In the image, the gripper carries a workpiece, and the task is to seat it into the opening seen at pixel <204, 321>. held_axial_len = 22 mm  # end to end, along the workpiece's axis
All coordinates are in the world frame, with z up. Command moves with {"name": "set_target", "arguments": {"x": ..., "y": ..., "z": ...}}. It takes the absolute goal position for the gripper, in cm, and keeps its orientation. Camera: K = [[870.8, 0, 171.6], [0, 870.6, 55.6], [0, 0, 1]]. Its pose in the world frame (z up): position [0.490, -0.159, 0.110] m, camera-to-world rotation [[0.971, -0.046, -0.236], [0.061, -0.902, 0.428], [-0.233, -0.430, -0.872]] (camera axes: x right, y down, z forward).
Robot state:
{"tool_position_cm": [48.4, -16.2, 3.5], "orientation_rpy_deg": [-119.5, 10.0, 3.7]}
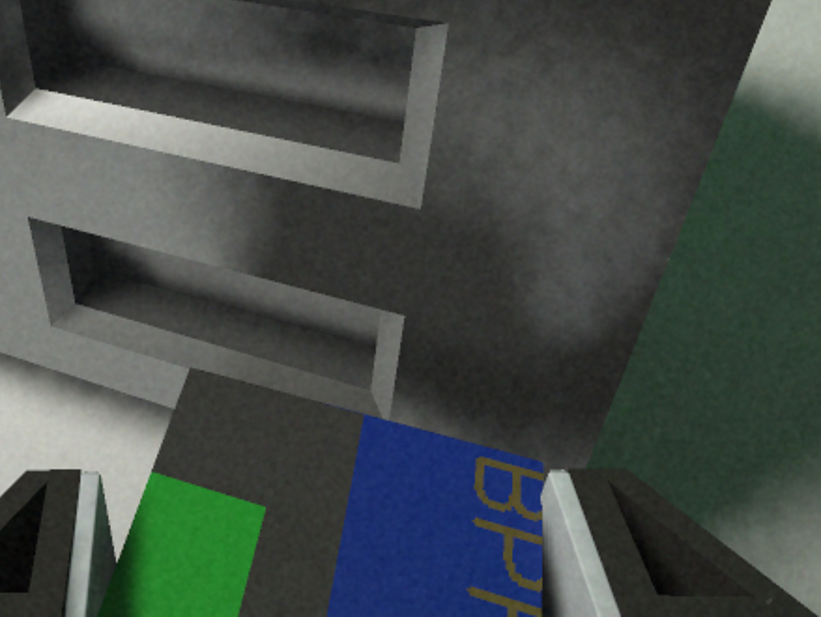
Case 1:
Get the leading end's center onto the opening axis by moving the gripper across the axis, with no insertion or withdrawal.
{"name": "set_target", "arguments": {"x": 47.1, "y": -15.6, "z": 3.9}}

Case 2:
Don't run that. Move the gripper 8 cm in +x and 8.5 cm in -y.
{"name": "set_target", "arguments": {"x": 56.4, "y": -24.7, "z": 3.5}}
